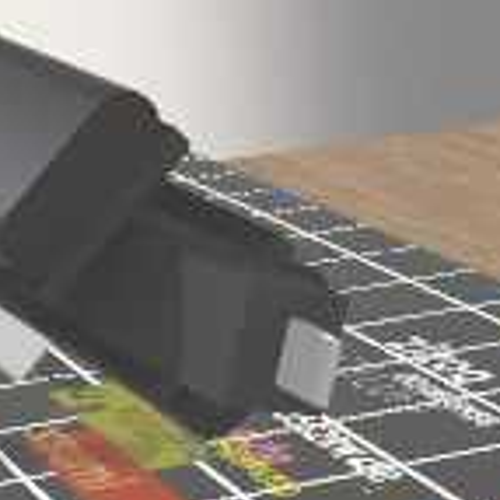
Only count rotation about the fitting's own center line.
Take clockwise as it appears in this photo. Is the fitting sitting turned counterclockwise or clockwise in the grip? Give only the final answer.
Counterclockwise
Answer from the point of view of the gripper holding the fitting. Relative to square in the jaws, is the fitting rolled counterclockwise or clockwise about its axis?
Clockwise
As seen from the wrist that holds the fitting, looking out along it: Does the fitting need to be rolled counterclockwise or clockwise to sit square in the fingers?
Counterclockwise
